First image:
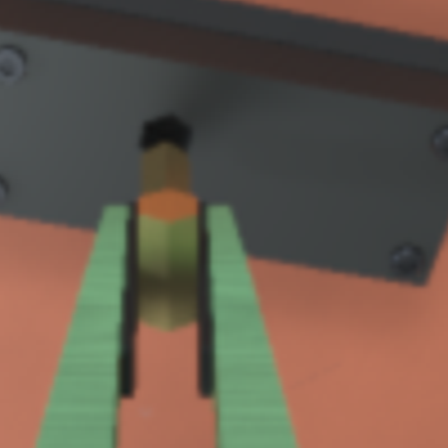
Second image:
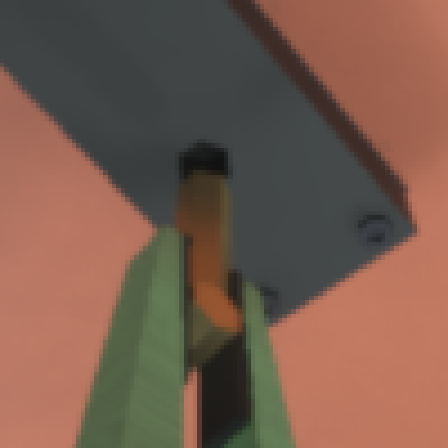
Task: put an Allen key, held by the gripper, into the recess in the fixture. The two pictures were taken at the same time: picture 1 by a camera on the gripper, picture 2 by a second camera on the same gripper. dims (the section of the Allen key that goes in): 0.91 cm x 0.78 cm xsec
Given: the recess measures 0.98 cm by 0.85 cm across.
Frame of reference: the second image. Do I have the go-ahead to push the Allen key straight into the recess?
No. Turn the Allen key 11° clockwise, as seen from its rear end. Then guide it straight in.
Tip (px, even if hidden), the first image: (165, 165)
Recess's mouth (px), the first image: (166, 139)
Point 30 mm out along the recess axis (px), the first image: (165, 231)
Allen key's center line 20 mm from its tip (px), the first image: (166, 224)
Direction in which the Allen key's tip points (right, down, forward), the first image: [0.00, -0.47, 0.88]
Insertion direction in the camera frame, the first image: [0.01, -0.50, 0.87]
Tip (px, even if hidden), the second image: (204, 192)
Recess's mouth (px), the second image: (204, 166)
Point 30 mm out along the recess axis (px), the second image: (204, 258)
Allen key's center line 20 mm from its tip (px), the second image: (200, 258)
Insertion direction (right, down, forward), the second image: [0.02, -0.51, 0.86]
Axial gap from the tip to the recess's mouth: 9.1 mm
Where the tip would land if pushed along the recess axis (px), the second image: (205, 166)
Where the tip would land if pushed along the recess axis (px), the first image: (165, 139)
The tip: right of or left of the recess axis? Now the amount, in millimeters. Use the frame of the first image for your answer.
0.1 mm left
